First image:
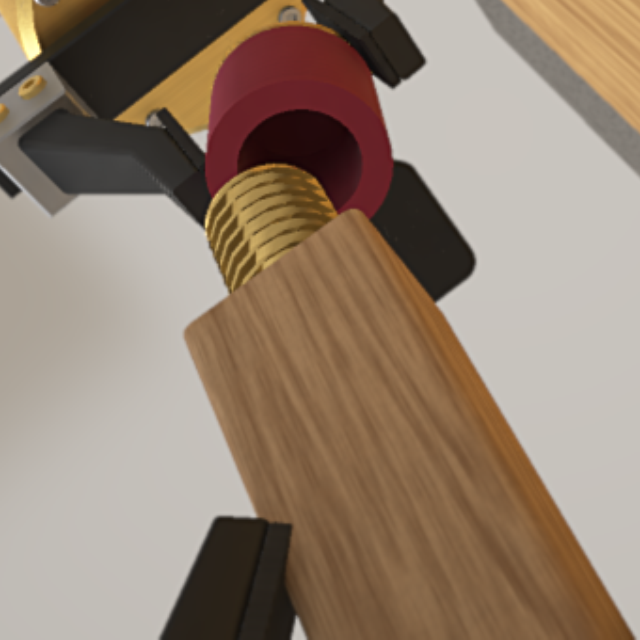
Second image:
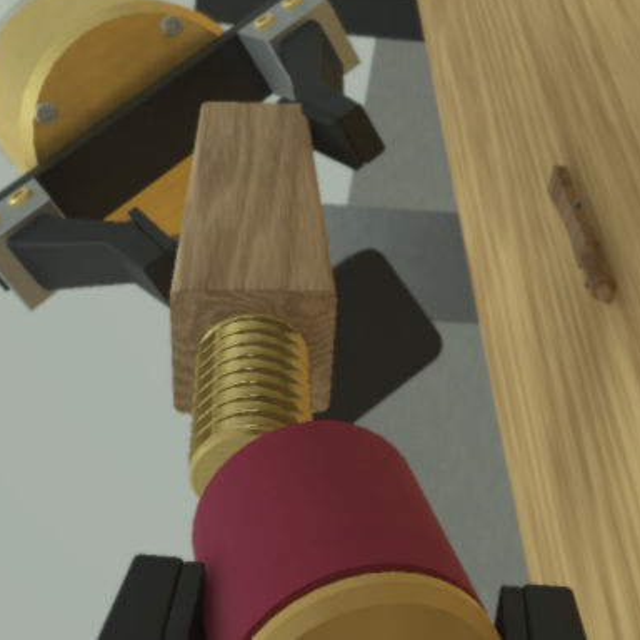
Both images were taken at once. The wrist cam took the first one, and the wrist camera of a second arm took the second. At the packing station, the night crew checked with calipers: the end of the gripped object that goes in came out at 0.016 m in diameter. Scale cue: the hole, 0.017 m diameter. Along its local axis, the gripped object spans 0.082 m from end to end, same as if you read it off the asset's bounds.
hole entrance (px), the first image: [300, 167]
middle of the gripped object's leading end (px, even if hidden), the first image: [265, 215]
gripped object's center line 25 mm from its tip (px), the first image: [328, 339]
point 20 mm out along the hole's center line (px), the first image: [306, 235]
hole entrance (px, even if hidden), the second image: [308, 524]
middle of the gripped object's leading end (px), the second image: [252, 478]
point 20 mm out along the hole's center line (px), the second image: [277, 430]
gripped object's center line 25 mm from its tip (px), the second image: [252, 343]
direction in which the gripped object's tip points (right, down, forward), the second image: [0.08, 0.52, -0.85]
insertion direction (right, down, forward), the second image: [0.24, 0.29, -0.92]
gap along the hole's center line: 13.5 mm
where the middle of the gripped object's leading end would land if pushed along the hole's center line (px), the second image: [270, 547]
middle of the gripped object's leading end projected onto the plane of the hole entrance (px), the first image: [264, 170]
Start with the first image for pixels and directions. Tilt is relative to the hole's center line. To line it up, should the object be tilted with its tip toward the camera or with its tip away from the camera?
Tilt it 8° with its tip away from the camera.
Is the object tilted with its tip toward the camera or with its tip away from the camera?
It's tilted 8° with its tip toward the camera.
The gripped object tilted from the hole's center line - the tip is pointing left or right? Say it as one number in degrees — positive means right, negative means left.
-15
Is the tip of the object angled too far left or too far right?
Too far left
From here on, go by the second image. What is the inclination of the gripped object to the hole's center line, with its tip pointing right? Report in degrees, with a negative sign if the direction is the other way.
-12
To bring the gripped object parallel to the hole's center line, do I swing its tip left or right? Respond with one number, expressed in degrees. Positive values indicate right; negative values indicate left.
12
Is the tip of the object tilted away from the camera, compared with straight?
Yes
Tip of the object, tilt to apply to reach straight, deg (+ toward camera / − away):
12°
